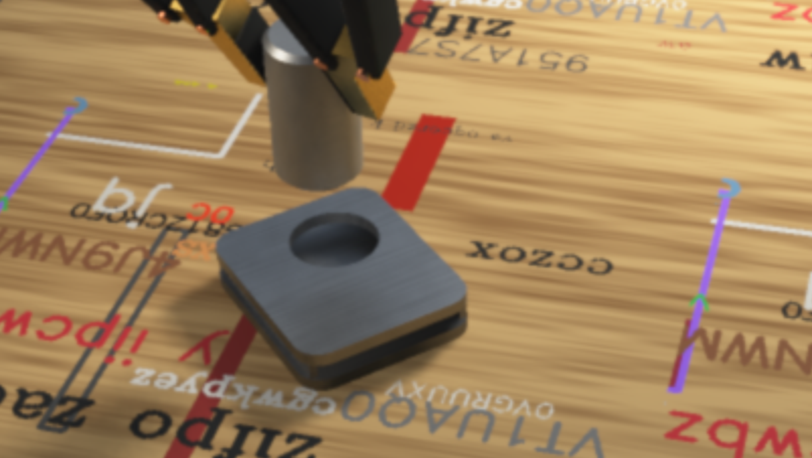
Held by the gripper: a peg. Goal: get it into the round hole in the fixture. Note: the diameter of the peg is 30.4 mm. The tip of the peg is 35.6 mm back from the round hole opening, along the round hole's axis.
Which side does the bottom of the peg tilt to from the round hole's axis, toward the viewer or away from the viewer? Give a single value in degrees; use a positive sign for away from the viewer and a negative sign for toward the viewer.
2
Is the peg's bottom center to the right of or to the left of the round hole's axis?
Left
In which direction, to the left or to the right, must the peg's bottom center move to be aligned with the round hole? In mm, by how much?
2.8 mm right
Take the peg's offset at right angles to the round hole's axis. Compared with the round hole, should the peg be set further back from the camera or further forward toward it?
Further back
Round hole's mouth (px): (334,239)
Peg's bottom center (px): (319,167)
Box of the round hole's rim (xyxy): [288, 212, 379, 267]
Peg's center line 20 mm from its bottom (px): (315,118)
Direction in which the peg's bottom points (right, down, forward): [0.00, 0.70, 0.71]
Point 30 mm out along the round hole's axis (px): (327,169)
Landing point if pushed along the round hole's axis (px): (327,251)
